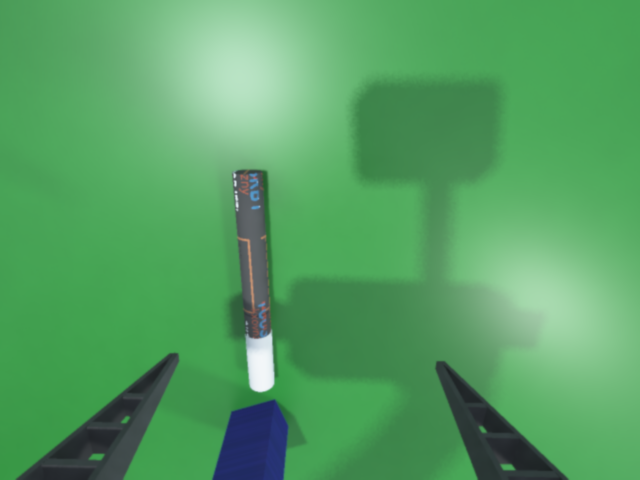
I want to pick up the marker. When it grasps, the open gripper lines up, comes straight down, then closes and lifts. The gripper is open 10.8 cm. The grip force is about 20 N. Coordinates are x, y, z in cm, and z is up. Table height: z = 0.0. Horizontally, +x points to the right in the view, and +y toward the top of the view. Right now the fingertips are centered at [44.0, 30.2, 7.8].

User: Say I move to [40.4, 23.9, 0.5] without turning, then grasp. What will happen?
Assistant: It's held firmly, and lifts cleanly.

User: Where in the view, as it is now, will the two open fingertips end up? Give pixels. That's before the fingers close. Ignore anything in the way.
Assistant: [175, 364] and [338, 369]

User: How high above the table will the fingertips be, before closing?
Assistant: 0.5 cm

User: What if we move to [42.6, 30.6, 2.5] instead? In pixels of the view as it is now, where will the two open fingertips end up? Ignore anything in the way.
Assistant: [186, 287] and [382, 294]

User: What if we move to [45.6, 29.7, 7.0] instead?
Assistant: [222, 352] and [464, 360]
